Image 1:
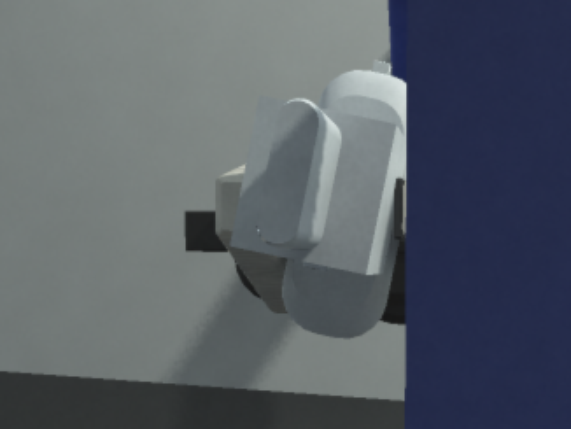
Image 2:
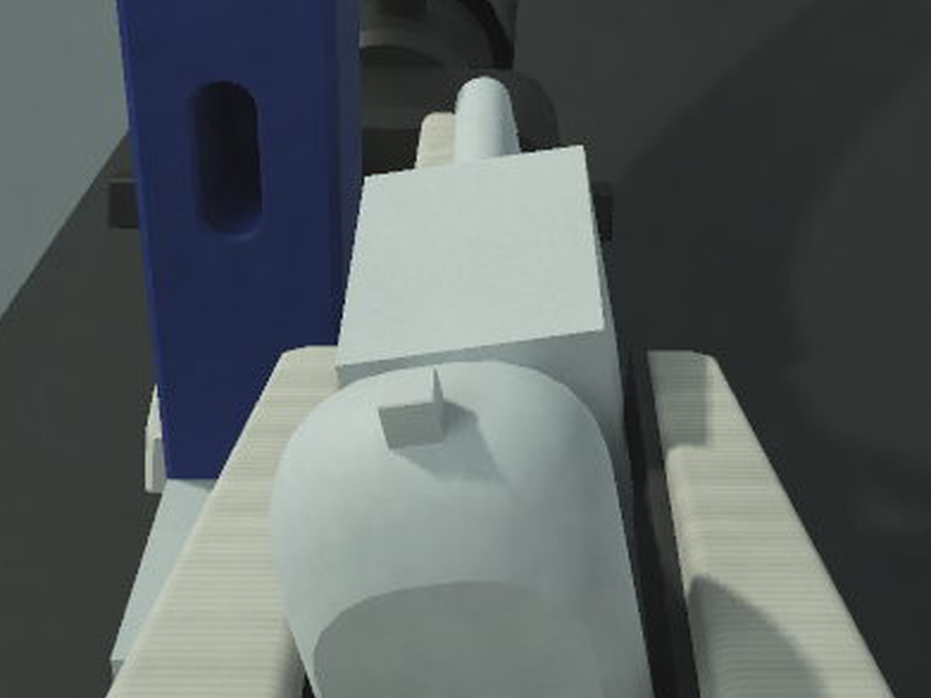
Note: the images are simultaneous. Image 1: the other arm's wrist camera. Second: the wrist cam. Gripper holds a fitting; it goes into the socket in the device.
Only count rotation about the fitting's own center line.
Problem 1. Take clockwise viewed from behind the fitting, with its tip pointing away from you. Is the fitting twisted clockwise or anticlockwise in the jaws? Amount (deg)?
11° anticlockwise

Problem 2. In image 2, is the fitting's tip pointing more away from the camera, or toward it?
Away
